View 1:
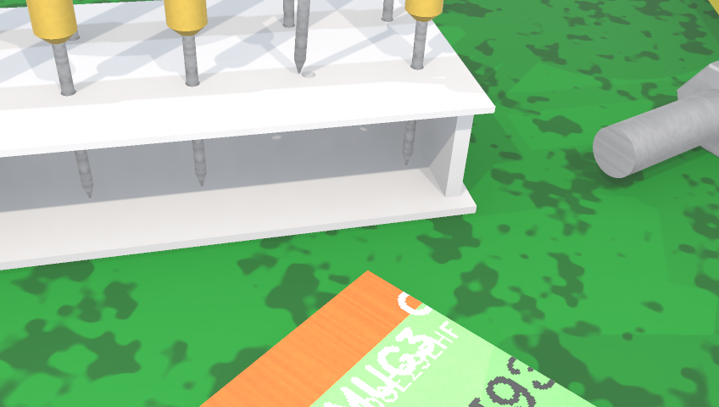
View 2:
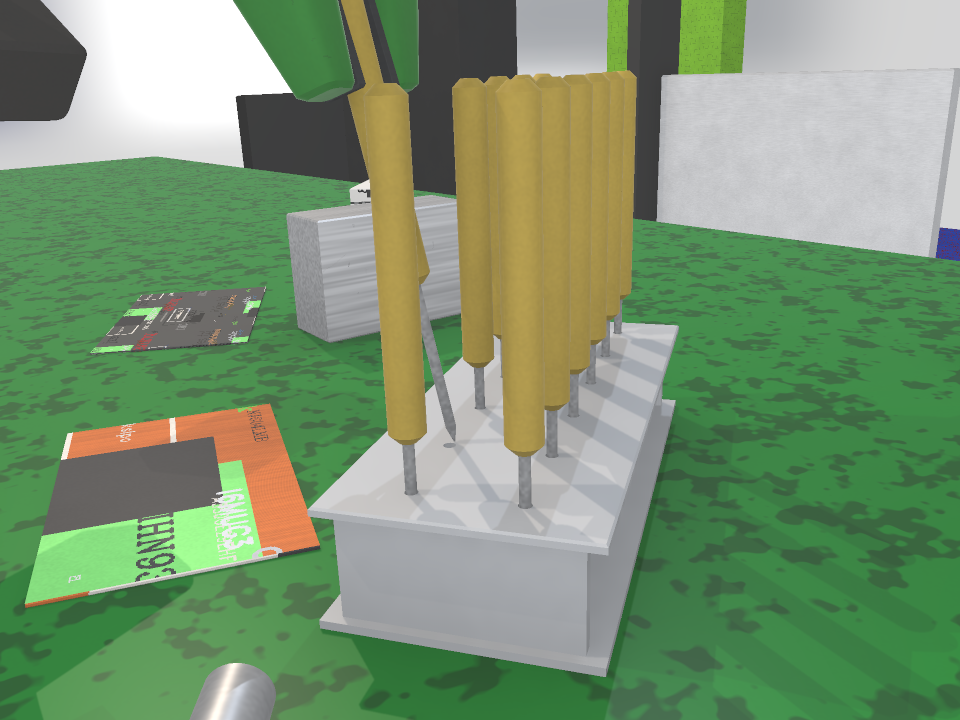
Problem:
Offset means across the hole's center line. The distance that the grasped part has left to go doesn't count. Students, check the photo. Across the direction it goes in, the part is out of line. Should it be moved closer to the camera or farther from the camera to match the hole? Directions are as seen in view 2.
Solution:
Closer
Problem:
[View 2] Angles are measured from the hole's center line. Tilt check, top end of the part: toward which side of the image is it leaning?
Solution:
Left
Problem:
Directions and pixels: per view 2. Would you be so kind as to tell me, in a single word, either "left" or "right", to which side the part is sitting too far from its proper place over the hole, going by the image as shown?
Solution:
right
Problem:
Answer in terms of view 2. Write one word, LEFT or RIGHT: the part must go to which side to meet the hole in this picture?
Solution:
LEFT
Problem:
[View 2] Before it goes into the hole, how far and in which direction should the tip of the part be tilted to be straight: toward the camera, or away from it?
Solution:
3° away from the camera
